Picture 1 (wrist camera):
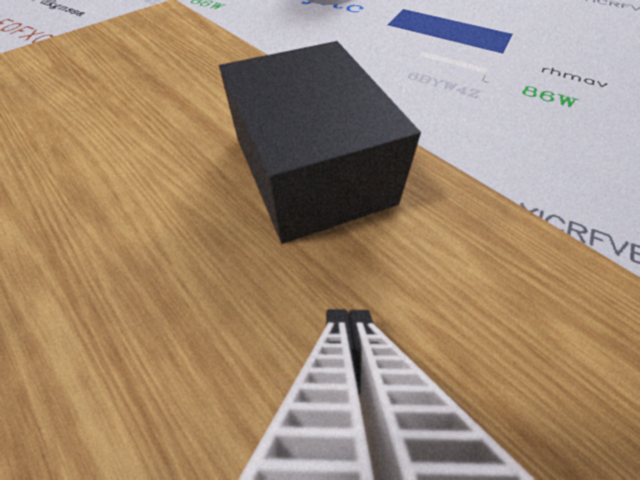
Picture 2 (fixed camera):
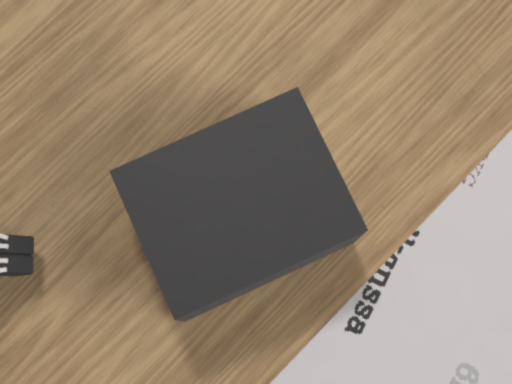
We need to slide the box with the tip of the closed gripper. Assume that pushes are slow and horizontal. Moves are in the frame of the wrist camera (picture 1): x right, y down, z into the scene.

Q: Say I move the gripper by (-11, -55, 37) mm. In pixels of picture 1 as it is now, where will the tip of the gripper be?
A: (318, 201)

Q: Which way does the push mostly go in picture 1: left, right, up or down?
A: up

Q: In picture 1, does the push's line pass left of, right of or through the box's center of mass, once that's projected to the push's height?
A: Through it

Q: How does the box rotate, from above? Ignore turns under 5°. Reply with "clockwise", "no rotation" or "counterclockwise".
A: no rotation
